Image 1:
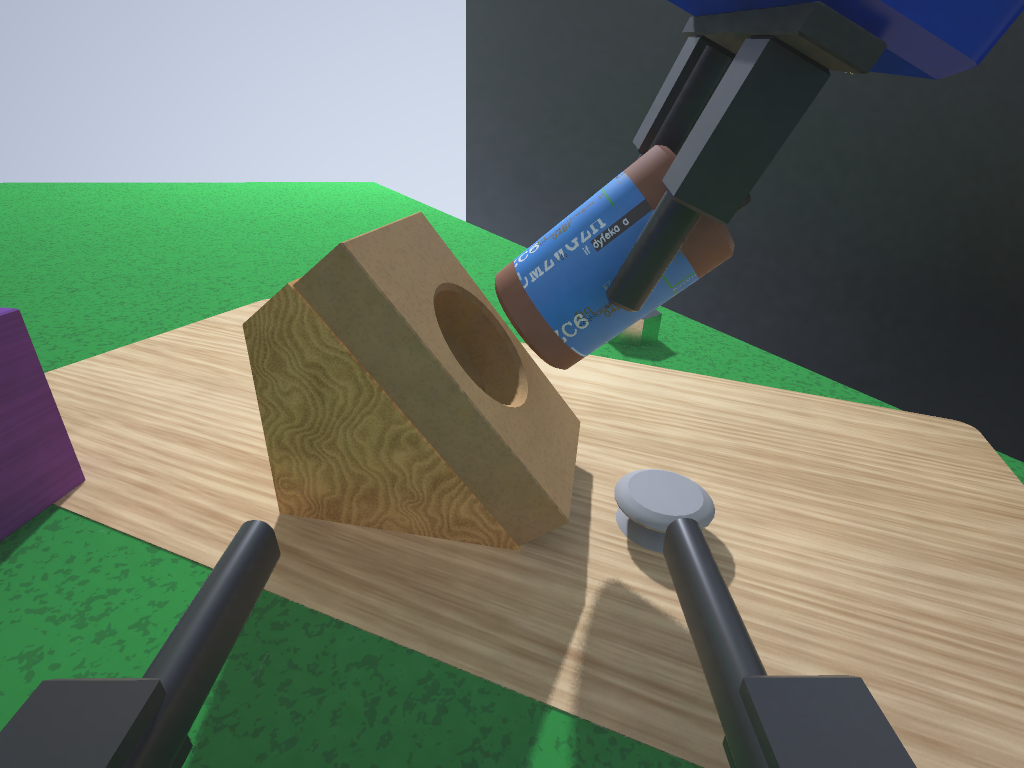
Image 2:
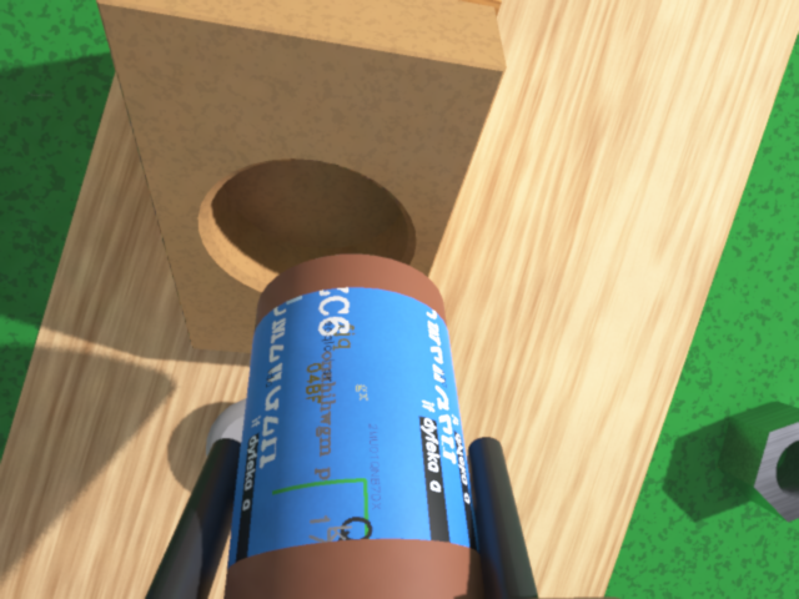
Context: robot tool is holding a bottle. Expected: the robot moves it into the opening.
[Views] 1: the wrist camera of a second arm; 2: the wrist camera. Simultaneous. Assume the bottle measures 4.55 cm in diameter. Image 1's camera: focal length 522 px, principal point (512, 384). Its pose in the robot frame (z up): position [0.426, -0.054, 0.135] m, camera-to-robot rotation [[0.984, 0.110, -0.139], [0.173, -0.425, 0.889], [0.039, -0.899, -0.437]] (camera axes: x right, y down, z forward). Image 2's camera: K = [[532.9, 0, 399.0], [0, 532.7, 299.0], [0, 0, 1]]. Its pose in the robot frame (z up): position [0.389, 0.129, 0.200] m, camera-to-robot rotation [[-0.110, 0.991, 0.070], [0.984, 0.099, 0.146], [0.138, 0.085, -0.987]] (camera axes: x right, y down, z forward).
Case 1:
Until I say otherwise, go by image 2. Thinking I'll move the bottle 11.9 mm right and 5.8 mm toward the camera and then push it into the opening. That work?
No. That move goes the wrong way. Swing the bottle's rear end 3 deg left and 2 deg away from the camera, pivoting on its leading end. Move the bottle 11.9 mm left and 5.8 mm toward the camera. Then guide it straight in.
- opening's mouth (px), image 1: (484, 343)
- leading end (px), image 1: (529, 323)
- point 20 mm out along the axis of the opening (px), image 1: (526, 315)
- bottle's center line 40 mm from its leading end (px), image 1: (616, 259)
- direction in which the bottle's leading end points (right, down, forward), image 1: [-0.77, 0.54, 0.34]
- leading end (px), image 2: (351, 309)
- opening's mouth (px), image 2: (309, 243)
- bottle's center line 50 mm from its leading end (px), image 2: (355, 519)
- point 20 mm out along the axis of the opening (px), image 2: (301, 308)
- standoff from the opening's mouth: 15.2 mm
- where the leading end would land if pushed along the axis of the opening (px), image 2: (354, 261)
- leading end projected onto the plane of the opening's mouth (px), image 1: (499, 343)
